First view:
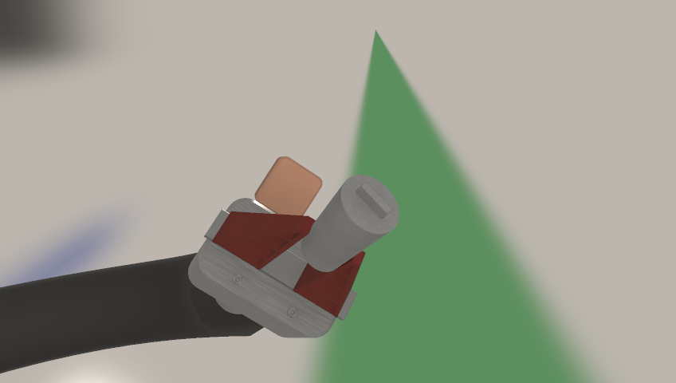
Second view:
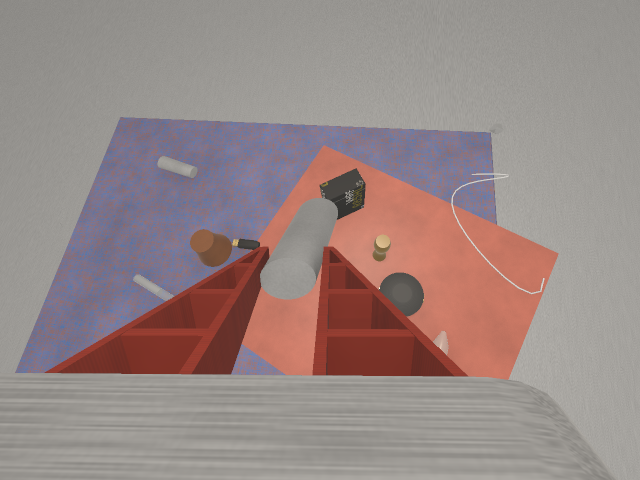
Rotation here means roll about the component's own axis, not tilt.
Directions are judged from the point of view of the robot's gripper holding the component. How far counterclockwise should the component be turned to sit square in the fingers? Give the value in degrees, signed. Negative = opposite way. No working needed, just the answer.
-18
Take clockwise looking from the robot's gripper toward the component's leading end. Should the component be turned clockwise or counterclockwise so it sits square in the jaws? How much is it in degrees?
18° clockwise
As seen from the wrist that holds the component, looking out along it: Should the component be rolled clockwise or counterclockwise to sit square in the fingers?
clockwise
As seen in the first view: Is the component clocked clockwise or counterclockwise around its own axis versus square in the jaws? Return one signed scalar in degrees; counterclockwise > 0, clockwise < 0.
-18
